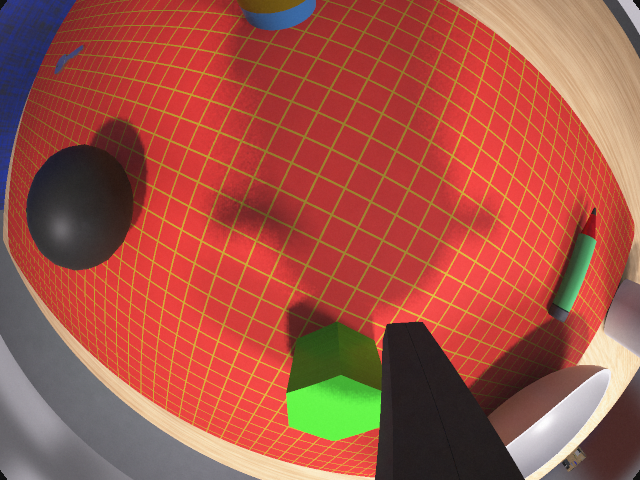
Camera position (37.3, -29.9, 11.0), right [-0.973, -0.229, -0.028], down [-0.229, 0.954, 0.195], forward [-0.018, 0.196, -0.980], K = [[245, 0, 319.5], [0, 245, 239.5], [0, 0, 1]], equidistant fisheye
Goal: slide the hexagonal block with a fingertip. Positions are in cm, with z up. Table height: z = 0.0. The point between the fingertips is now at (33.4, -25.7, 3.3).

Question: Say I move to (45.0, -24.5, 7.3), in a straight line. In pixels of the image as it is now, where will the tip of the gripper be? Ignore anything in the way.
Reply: (61, 320)

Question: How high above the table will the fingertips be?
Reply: 7.3 cm

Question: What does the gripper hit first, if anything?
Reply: Nothing

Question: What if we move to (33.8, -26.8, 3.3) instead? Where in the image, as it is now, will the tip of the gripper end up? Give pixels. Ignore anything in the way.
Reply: (400, 303)

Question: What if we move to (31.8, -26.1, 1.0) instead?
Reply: (420, 300)
